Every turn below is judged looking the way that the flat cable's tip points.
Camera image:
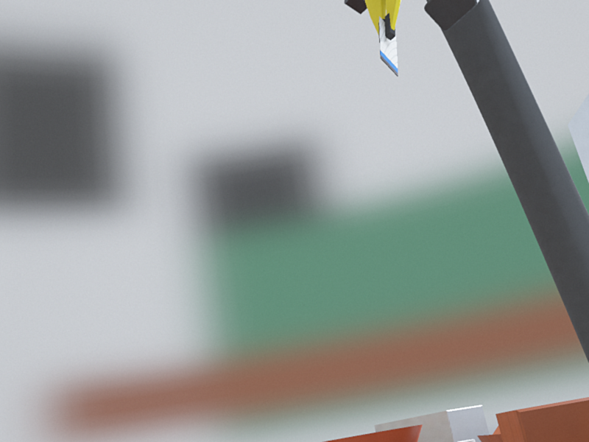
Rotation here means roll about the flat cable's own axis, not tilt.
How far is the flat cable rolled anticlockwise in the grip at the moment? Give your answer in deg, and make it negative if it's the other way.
13.3
